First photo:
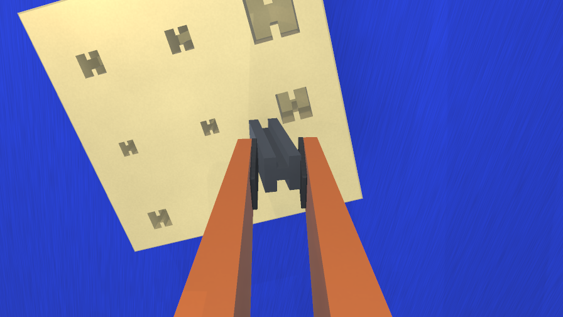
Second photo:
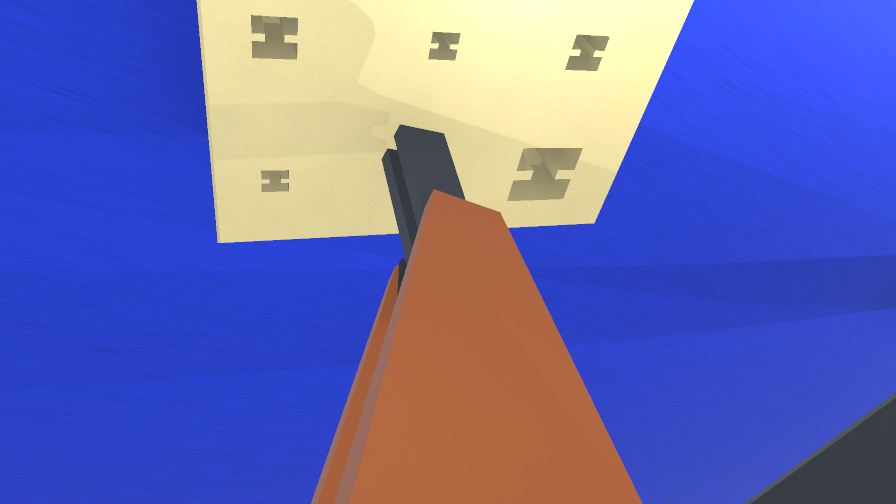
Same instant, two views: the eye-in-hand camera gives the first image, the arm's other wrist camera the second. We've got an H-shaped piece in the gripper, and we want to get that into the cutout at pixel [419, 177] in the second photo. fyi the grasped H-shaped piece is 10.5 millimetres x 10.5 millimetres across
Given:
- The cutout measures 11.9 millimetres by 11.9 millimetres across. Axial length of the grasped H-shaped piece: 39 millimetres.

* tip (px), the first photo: (263, 132)
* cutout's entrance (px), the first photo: (294, 105)
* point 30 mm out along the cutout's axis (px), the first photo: (299, 131)
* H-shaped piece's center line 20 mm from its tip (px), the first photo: (272, 150)
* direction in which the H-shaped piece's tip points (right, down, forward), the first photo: [-0.18, -0.36, 0.92]
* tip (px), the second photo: (412, 146)
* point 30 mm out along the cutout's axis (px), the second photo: (454, 265)
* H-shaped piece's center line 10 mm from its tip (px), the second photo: (422, 180)
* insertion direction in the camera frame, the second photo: [-0.27, -0.69, 0.67]
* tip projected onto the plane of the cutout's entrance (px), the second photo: (405, 130)
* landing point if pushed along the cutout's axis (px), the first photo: (263, 127)
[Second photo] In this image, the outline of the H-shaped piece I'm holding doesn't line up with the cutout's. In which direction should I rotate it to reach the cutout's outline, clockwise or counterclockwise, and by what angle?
Counterclockwise, 13°.
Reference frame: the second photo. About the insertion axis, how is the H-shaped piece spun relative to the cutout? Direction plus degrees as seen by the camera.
CW 13°
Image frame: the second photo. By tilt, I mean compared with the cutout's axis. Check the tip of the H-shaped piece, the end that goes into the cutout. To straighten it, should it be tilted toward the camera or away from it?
Away from it
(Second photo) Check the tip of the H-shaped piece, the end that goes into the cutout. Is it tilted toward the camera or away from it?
Toward the camera
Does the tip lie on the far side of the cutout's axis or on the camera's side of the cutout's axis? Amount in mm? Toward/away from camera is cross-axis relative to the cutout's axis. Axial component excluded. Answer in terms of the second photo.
14.4 mm to the camera's side
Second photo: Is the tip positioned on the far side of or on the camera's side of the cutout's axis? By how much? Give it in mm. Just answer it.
14.4 mm to the camera's side
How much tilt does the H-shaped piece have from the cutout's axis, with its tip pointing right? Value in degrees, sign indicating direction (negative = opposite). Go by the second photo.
5
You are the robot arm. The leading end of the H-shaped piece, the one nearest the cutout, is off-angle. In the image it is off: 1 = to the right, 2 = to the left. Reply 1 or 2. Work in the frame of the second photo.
1
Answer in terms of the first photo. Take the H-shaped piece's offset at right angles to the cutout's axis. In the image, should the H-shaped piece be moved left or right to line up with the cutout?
Right
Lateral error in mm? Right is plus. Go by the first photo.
-12.0 mm
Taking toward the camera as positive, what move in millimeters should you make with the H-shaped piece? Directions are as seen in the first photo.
8.0 mm
